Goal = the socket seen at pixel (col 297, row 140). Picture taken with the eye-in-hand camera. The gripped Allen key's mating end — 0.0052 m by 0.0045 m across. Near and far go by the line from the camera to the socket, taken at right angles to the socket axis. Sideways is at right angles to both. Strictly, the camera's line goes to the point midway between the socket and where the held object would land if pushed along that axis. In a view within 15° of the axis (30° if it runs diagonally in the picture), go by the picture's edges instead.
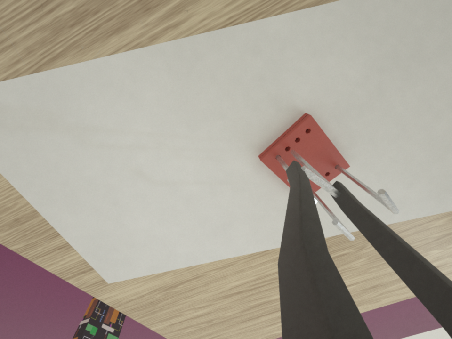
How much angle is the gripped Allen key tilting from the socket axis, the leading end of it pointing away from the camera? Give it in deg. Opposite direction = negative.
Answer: 7
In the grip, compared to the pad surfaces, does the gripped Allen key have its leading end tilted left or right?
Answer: left
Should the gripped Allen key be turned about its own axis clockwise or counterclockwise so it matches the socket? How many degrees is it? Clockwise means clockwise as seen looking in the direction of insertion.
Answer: Can't tell exactly from this view: probably between 25° clockwise and 30° counterclockwise. A closer look or another angle would help.
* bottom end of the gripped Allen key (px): (292, 151)
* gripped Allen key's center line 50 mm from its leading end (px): (313, 172)
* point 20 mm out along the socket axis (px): (306, 147)
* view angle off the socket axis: 33°
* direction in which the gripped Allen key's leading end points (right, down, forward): [0.00, -0.41, 0.91]
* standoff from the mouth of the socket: 8 mm
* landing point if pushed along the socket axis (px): (289, 148)
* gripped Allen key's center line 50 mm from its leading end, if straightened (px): (318, 176)
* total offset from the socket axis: 12 mm
